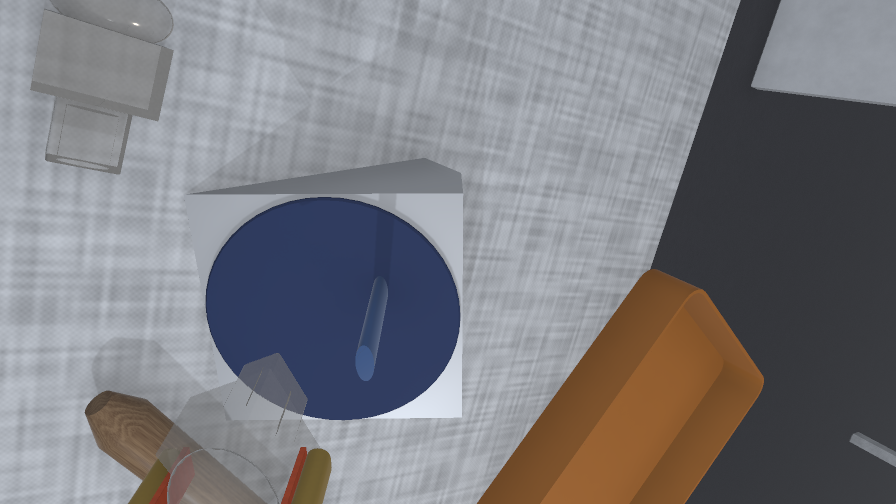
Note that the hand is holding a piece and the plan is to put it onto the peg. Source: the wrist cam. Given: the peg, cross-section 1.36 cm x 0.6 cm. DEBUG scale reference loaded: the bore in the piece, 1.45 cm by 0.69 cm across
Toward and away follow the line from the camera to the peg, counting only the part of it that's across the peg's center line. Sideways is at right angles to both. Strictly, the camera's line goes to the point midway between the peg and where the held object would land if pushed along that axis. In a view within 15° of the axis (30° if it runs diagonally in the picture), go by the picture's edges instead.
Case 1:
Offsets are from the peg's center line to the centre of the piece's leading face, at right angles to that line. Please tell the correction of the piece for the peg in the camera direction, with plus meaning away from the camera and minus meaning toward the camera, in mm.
-16.2 mm

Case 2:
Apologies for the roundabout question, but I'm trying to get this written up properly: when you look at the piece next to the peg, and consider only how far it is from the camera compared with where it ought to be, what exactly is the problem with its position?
It's too far from the camera

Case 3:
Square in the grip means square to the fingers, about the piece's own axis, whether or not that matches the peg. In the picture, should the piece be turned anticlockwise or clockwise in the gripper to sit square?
clockwise

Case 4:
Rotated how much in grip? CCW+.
+21°

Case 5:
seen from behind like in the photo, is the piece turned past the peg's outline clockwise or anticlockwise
anticlockwise

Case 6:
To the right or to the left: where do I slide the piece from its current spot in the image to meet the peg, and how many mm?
To the right, 24.9 mm

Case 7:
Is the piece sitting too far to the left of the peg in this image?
Yes

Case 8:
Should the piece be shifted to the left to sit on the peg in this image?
No
